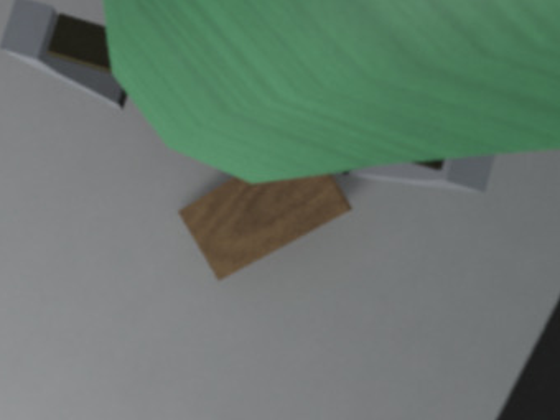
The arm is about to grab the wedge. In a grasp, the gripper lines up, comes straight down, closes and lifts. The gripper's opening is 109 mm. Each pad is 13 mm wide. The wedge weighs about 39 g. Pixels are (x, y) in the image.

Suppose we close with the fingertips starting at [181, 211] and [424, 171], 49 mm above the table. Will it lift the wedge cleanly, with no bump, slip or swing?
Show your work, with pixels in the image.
Way in: clear.
Between the pads: nothing. They close 7 mm short of it.
Answer: No
